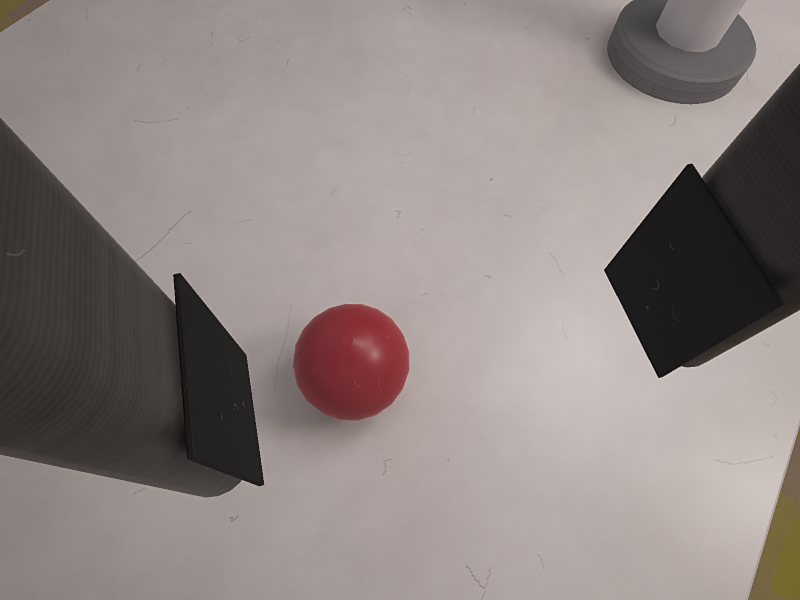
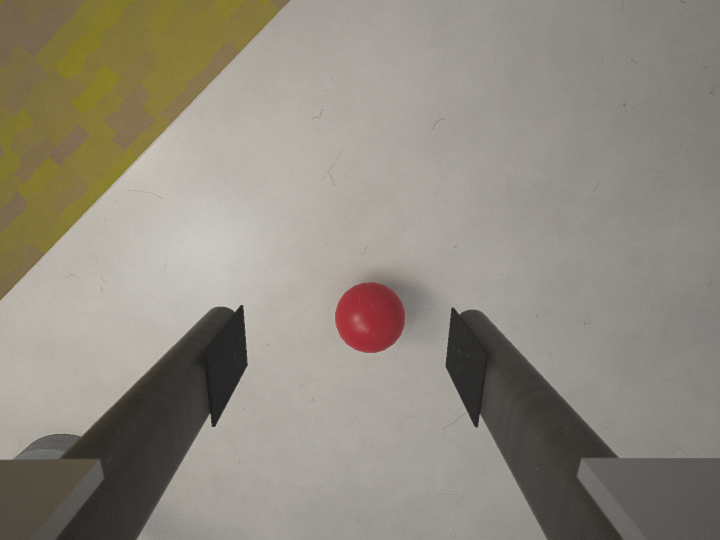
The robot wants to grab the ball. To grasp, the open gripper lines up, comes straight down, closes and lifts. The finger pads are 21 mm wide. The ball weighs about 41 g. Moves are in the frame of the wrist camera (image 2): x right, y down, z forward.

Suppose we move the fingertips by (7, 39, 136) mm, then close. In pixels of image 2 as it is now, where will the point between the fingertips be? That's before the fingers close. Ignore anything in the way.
(363, 353)

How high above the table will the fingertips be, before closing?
35 mm

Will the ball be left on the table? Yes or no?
Yes

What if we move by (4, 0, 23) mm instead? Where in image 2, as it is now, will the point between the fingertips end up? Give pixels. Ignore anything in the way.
(361, 324)

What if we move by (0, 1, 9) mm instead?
(348, 333)

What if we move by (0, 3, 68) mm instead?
(352, 317)

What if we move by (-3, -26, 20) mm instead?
(341, 257)
